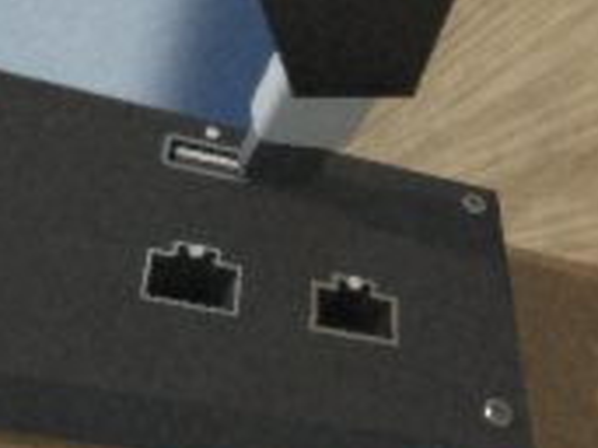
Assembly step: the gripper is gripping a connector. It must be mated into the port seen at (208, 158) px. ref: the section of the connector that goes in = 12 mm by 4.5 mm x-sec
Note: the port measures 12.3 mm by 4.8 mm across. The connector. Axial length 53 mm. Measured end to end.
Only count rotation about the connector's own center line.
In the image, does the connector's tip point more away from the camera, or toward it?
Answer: away
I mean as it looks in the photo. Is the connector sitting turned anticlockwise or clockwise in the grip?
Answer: anticlockwise
